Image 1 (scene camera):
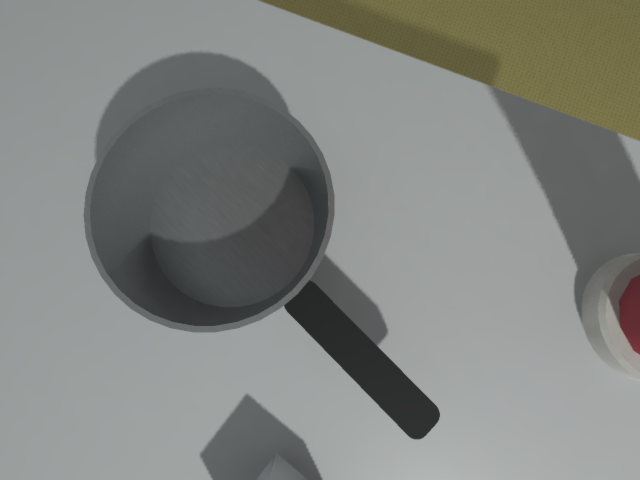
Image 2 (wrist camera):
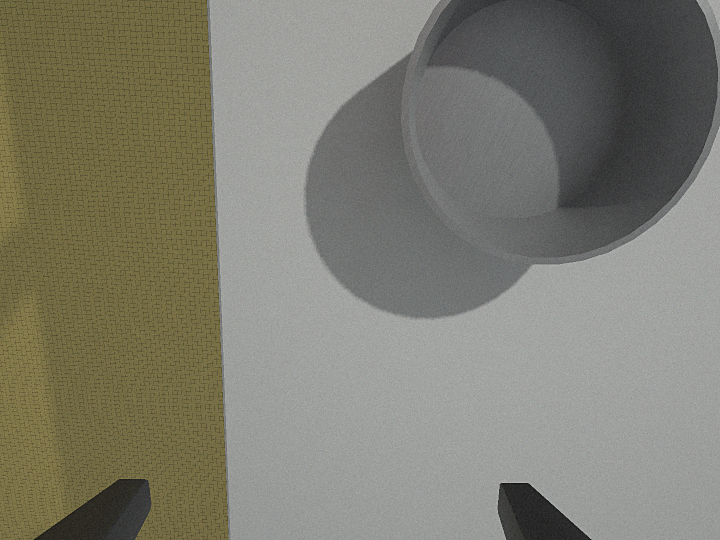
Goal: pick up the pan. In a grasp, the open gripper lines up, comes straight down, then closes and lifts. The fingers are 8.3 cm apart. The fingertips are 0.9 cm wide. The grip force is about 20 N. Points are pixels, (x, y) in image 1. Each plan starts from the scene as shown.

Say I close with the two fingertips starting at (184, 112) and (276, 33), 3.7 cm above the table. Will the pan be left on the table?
Yes

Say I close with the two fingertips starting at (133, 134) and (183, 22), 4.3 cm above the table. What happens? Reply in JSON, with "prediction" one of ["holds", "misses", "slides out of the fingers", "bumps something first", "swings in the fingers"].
{"prediction": "bumps something first"}
